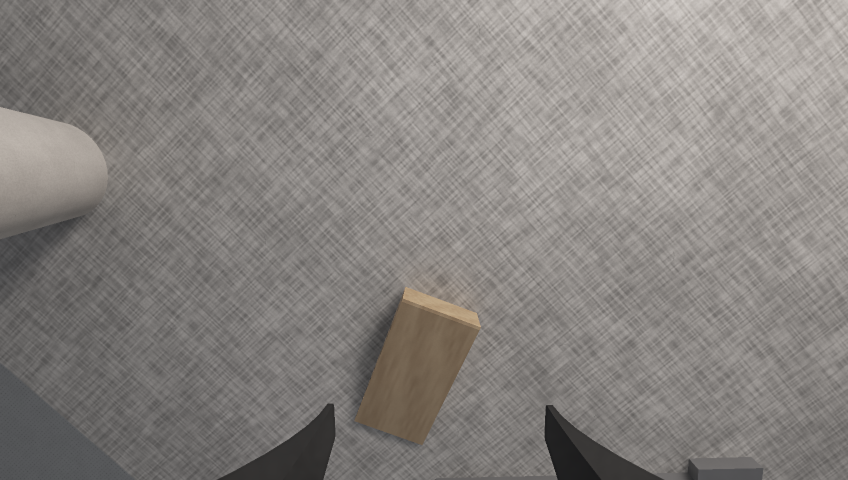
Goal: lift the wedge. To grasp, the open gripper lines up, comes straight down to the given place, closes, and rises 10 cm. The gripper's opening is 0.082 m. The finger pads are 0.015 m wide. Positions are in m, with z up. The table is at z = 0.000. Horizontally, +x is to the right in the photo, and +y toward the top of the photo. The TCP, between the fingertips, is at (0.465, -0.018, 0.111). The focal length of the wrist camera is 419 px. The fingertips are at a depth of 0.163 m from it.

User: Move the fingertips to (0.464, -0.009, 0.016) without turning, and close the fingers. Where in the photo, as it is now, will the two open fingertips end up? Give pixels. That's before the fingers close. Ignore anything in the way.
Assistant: (369, 313) and (503, 313)

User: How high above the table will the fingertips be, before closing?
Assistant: 0.016 m

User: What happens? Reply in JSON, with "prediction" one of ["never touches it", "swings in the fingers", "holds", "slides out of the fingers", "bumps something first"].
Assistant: {"prediction": "holds"}
